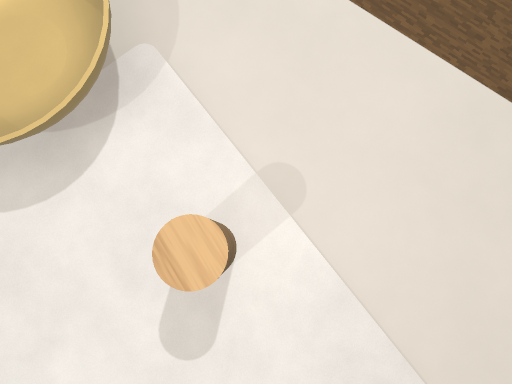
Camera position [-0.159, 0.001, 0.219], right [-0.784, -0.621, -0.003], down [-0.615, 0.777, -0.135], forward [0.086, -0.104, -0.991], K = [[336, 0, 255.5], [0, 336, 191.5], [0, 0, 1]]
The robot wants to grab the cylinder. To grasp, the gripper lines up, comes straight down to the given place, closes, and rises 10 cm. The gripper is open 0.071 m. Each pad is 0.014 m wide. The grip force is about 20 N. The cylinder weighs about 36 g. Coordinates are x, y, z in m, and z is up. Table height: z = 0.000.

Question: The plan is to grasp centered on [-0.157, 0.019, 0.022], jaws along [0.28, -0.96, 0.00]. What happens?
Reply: It slips out as the fingers close.
